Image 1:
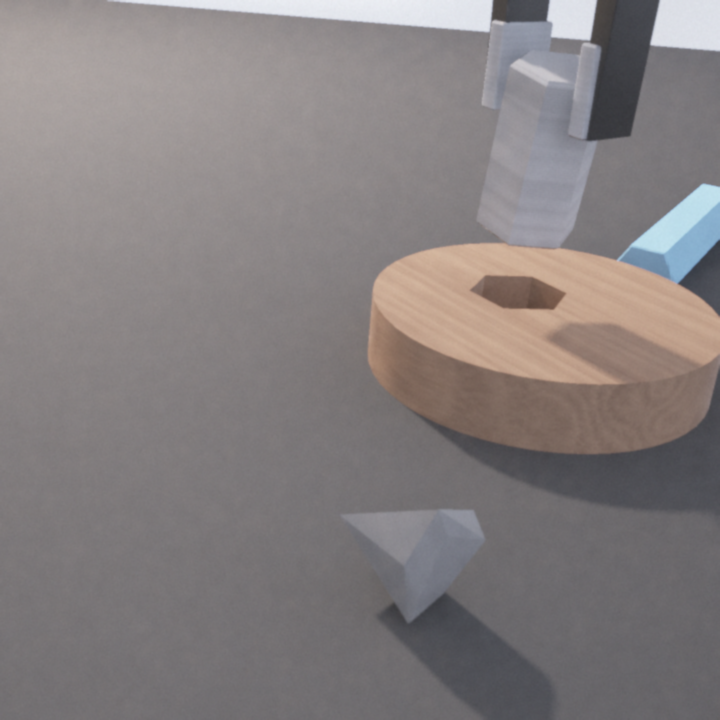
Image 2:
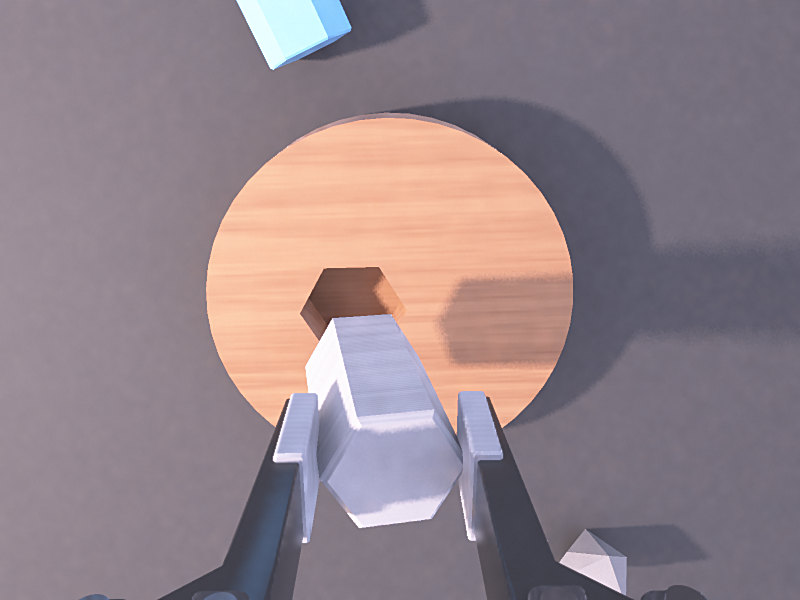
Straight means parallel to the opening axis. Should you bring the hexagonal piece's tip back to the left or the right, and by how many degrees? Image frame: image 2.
The right, 10°
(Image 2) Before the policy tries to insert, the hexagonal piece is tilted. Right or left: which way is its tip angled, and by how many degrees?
Left, 10 degrees
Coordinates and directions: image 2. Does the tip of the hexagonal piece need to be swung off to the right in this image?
Yes.
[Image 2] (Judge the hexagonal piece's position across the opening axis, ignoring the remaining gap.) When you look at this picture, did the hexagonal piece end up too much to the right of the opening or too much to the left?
right
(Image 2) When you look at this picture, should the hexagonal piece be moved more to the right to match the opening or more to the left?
left
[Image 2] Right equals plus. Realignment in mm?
-4 mm
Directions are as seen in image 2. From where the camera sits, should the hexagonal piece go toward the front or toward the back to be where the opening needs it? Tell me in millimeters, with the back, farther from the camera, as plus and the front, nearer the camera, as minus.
-4 mm
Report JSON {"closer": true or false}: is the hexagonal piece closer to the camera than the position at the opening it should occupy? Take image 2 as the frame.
{"closer": false}
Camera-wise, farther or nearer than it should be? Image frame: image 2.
Farther
